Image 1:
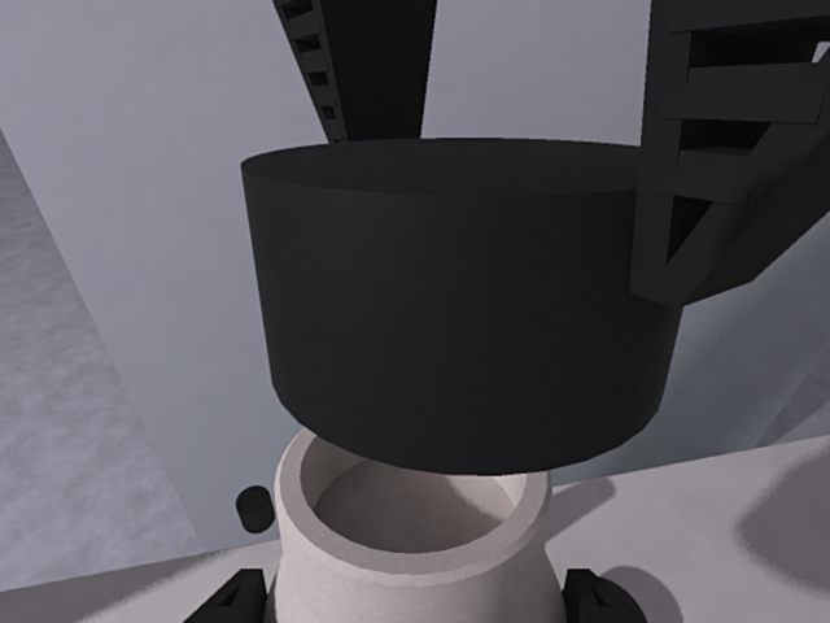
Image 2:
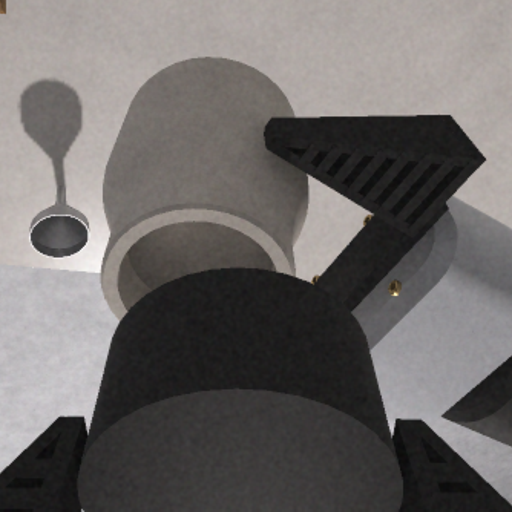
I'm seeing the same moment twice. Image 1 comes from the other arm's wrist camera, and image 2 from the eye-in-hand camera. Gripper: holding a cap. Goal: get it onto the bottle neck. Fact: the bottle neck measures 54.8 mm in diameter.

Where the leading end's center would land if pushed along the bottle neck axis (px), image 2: [238, 280]
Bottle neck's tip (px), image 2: [198, 287]
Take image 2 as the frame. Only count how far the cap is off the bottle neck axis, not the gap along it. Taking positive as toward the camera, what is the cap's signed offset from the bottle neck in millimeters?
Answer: +3.1 mm
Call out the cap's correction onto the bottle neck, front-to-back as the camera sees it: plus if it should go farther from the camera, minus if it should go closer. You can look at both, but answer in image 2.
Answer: +3.1 mm
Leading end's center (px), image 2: [239, 368]
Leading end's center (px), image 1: [461, 347]
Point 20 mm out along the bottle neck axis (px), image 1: [412, 373]
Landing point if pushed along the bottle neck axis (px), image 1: [456, 488]
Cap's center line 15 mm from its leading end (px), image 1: [464, 258]
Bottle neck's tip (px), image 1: [413, 459]
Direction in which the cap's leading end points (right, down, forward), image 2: [0.02, -0.47, 0.88]
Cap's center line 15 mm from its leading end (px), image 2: [239, 426]
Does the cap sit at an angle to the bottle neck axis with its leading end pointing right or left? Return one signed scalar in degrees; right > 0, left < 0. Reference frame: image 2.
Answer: 0.0
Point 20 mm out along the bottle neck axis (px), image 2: [193, 343]
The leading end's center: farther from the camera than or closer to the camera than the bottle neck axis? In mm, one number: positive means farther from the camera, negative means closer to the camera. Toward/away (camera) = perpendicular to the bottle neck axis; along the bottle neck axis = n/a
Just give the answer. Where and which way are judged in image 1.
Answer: -7.9
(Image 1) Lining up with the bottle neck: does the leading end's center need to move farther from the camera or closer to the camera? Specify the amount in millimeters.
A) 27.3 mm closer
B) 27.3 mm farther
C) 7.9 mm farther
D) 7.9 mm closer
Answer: C
